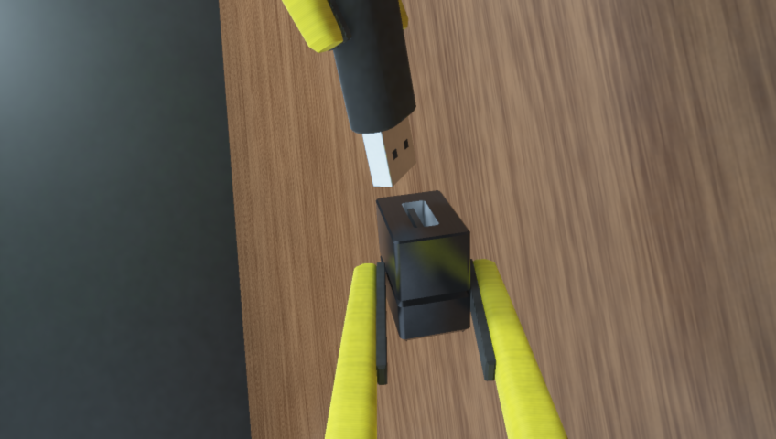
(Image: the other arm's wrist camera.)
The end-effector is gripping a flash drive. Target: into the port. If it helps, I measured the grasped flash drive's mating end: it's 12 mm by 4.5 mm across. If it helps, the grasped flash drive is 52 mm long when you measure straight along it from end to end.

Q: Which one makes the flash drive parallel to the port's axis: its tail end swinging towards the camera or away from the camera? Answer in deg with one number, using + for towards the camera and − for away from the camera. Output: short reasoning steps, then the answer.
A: If it were straight, the flash drive would be seen about 69° from end-on
It's seen about 68° from end-on
Its tail end leans 69 - 68 = 1° towards the camera, so its leading end points away from the camera
Answer: -1

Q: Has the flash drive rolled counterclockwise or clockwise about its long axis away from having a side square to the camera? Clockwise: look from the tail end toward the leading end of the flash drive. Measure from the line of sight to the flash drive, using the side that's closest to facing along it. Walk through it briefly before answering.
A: Across its leading end, its midline runs from (386, 174) to (405, 175)
Square to the camera, that would run from (385, 177) to (406, 172)
So it's rolled about 30° clockwise
Answer: clockwise

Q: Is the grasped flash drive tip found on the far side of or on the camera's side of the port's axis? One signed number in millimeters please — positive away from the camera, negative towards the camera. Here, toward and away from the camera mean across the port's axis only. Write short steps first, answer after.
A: Leading end at (395, 174), port at (419, 213)
Gap along the axis ≈ 7.5 mm
Pushed straight in, it lands at (397, 207)
Its miss has a component of 6.7 px away from the camera
Scale that way ≈ 1.97 px/mm
Offset = 6.7 / 1.97 = 3.4 mm
Answer: 3.4

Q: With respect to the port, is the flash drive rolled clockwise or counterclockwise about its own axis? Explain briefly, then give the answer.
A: Across its leading end, its midline runs from (386, 174) to (405, 175)
Matched to the port, that would run from (385, 177) to (406, 172)
So it's rolled about 37° clockwise
Answer: clockwise

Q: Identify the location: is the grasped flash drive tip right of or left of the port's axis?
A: left

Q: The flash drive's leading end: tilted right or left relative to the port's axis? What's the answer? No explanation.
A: right

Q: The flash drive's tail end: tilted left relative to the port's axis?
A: yes

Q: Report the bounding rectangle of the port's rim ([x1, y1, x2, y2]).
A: [401, 200, 439, 228]

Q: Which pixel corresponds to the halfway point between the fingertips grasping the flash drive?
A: (367, 38)

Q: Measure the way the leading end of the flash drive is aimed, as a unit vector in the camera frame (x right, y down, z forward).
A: [0.19, 0.88, 0.44]

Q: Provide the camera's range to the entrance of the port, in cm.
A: 11.5 cm
